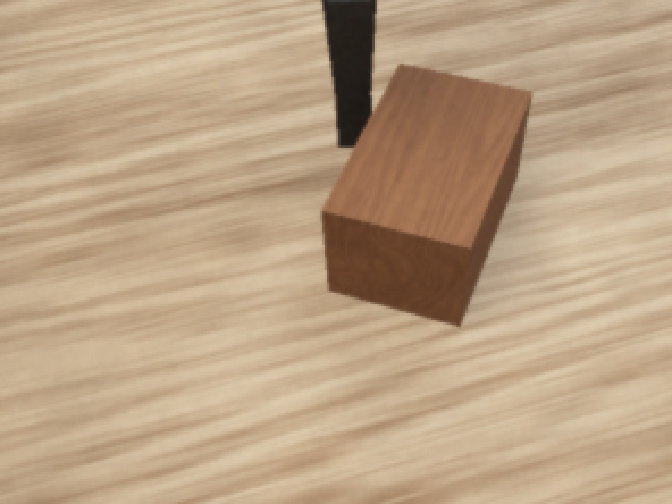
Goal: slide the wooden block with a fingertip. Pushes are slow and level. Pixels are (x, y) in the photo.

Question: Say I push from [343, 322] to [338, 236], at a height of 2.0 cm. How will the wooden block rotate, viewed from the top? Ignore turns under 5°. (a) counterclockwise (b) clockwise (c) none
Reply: b
